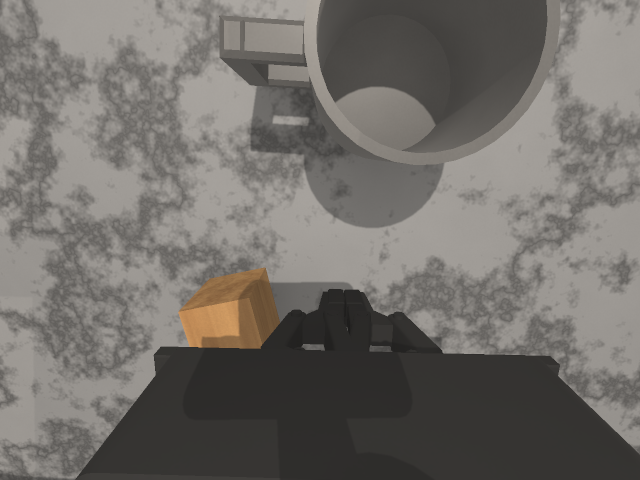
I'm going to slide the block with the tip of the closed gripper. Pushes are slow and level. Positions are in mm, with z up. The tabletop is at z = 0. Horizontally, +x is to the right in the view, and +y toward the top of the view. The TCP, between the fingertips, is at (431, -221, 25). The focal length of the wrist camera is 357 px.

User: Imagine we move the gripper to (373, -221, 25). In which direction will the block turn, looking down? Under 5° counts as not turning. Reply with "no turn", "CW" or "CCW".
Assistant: CCW

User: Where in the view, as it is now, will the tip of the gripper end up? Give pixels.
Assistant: (229, 300)

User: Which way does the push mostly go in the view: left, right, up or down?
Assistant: left

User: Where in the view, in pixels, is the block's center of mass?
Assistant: (236, 320)

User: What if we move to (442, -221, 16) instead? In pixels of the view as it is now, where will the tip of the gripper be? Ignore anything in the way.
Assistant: (365, 294)

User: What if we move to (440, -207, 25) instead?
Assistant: (362, 274)
